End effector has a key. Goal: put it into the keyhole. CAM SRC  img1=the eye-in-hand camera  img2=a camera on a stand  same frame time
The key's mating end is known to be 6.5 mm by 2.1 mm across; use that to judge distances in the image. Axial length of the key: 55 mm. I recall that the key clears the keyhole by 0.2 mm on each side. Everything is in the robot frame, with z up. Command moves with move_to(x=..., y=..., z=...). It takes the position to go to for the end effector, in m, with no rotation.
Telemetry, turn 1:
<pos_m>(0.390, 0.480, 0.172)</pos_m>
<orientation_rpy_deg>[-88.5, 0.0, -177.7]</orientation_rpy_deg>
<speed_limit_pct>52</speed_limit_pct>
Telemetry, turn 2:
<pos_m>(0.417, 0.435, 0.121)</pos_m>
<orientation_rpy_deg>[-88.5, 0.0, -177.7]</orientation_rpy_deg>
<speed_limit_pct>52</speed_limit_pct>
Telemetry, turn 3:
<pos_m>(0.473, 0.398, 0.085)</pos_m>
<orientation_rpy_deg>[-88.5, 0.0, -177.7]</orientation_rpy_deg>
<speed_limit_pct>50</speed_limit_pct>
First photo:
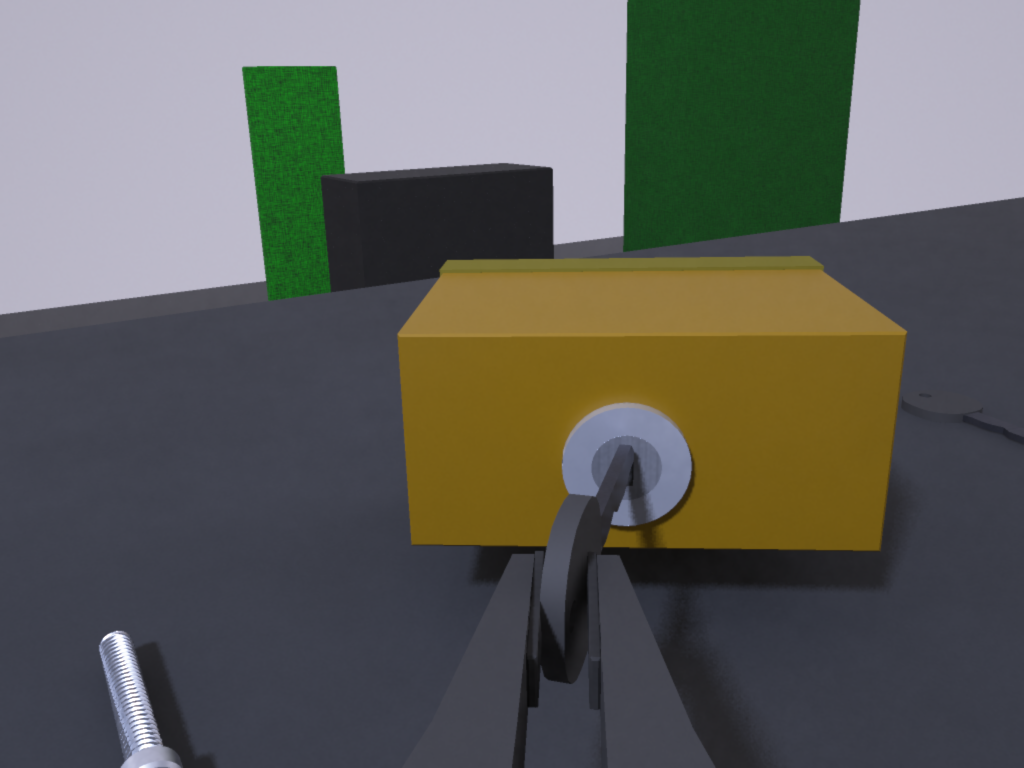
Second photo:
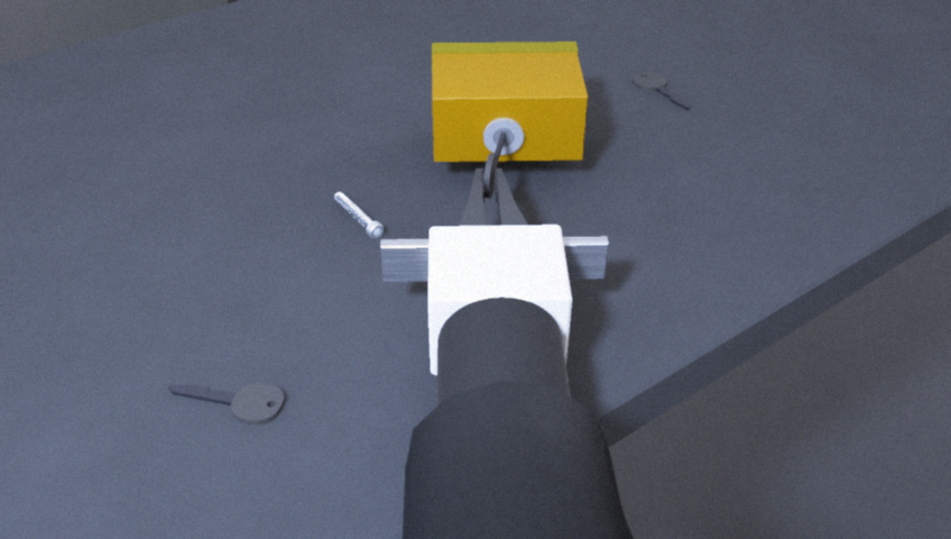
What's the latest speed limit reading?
50%
